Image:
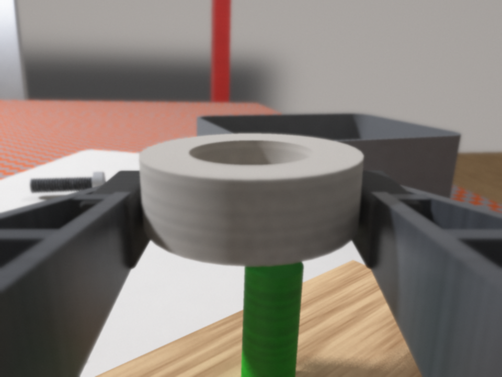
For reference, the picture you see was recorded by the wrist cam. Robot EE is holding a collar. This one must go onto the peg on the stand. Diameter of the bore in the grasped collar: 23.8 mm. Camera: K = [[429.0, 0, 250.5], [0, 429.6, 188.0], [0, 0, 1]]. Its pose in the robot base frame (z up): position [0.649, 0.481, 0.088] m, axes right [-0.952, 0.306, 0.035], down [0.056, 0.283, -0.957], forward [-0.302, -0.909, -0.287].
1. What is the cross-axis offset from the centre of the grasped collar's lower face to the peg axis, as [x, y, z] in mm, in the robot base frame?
[-4.6, 2.4, 0.0]

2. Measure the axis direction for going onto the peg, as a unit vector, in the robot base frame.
[0.00, 0.00, -1.00]

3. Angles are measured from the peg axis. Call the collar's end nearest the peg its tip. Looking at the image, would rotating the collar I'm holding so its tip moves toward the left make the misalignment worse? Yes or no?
No

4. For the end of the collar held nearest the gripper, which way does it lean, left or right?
left

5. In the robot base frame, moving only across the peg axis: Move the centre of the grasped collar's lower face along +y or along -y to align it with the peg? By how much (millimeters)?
2 mm +y

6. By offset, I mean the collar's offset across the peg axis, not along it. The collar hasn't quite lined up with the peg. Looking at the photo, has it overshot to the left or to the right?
It has overshot to the left.

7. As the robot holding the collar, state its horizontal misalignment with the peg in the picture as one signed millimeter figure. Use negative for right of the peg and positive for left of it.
+5 mm

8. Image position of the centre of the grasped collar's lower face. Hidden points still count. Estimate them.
(251, 219)

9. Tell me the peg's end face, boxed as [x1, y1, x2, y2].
[244, 251, 303, 278]

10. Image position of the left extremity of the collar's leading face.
(148, 217)

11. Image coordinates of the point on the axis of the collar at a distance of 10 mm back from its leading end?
(251, 171)

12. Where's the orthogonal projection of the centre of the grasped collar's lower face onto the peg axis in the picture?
(276, 221)

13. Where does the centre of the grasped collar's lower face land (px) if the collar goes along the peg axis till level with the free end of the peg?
(249, 261)
